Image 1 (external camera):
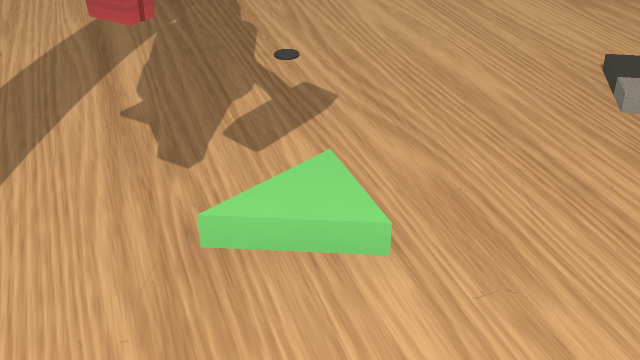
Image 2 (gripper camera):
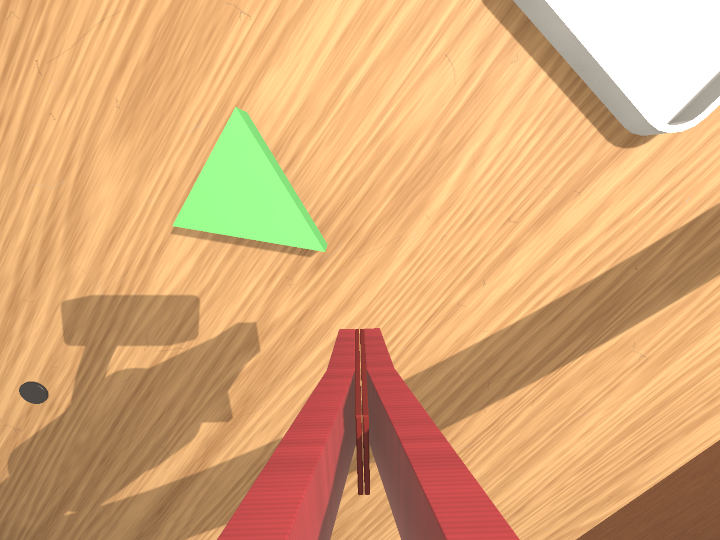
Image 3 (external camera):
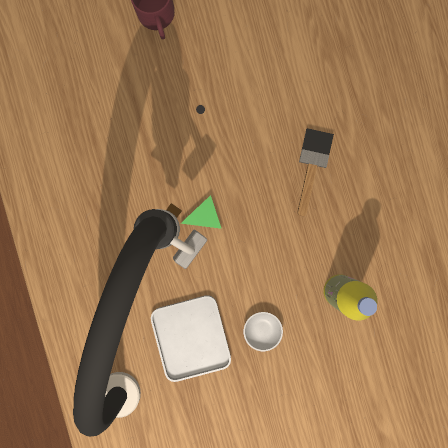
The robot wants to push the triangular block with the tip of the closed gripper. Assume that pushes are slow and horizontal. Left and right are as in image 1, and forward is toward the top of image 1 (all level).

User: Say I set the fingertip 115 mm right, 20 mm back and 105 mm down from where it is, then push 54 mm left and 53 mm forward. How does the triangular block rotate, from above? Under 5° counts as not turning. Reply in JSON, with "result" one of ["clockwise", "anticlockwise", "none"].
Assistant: {"result": "anticlockwise"}
